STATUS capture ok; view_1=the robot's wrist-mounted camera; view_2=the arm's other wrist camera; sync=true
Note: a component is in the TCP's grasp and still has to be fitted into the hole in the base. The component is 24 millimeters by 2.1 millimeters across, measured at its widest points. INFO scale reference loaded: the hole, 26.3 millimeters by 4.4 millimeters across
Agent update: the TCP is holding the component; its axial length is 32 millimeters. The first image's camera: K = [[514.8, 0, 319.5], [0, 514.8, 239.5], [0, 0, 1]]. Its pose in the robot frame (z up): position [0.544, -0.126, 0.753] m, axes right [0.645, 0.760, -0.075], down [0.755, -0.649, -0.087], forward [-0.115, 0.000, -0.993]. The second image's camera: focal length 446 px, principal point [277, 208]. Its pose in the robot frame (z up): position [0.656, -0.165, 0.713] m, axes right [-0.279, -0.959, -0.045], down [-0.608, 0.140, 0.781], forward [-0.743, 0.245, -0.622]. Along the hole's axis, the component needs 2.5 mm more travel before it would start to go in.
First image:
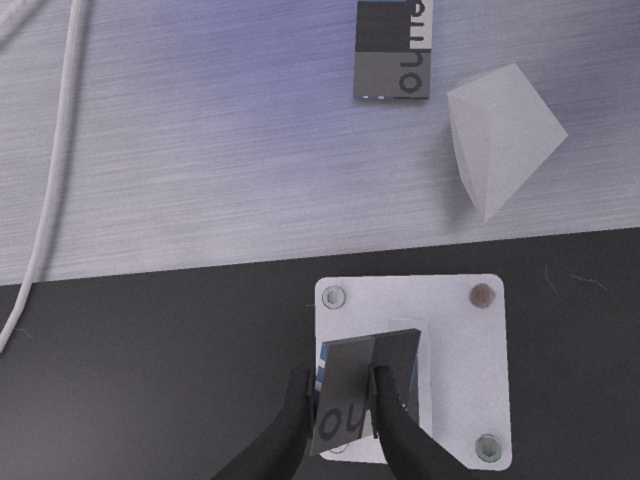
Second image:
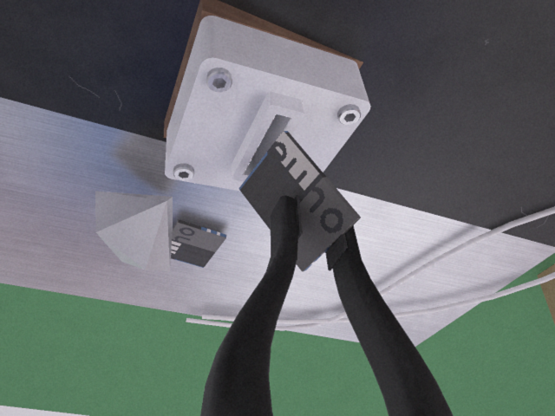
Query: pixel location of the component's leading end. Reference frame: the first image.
[409, 375]
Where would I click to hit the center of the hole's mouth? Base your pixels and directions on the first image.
[409, 384]
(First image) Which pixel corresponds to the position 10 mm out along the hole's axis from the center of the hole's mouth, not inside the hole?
[406, 392]
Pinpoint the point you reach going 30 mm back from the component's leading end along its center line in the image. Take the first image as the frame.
[322, 398]
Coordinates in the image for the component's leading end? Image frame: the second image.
[261, 160]
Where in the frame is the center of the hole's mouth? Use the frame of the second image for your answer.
[265, 148]
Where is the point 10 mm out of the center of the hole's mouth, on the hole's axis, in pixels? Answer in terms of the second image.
[268, 175]
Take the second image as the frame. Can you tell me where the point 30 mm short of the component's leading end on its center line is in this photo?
[325, 240]
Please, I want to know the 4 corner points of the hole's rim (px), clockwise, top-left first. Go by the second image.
[276, 114], [291, 118], [256, 177], [243, 175]
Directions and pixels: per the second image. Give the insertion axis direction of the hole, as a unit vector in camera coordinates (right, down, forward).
[-0.10, -0.82, 0.57]
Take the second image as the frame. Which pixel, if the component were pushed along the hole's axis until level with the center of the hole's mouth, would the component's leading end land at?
[261, 154]
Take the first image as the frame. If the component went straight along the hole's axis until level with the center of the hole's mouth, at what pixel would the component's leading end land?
[410, 374]
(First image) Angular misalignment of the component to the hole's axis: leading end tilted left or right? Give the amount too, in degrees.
Right, 33 deg
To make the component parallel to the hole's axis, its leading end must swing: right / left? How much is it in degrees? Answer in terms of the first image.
Left, 33 deg
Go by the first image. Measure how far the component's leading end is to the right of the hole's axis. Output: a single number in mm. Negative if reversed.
0.4
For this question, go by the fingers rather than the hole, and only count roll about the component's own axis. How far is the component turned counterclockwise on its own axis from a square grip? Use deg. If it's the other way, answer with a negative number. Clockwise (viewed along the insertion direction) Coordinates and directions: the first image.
-15
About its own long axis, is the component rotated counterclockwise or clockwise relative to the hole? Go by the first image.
Clockwise
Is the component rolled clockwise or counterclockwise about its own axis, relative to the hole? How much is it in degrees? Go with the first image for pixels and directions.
Clockwise, 15 deg
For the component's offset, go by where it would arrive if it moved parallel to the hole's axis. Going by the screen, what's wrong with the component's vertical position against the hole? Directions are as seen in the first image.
It's high
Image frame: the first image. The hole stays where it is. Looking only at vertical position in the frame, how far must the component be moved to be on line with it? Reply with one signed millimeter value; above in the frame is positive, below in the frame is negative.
-2.5 mm
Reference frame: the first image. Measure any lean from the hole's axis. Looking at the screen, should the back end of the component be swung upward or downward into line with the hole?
upward
